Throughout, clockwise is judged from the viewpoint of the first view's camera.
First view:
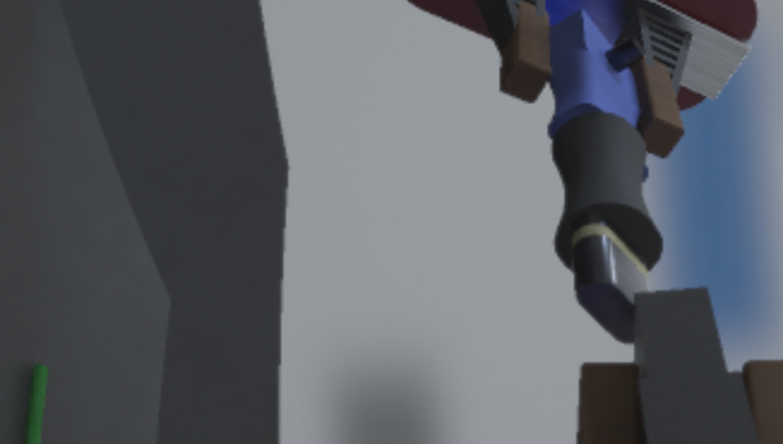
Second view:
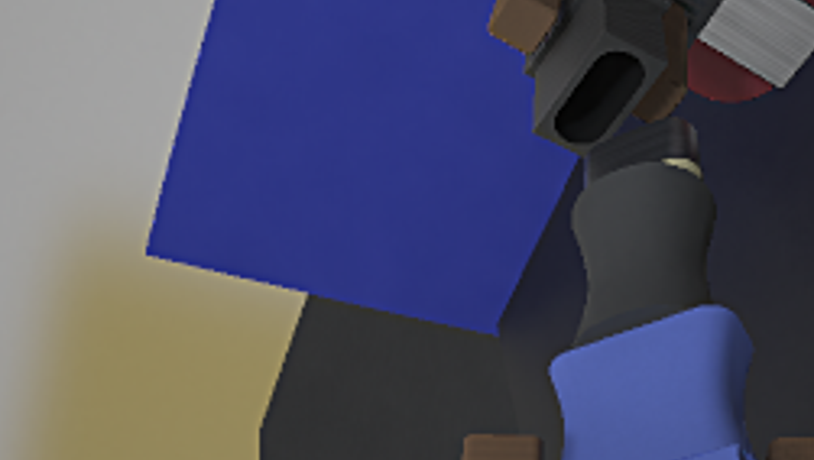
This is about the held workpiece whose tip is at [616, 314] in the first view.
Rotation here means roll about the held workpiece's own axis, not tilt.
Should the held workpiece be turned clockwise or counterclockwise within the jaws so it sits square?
counterclockwise

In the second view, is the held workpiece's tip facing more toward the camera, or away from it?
away
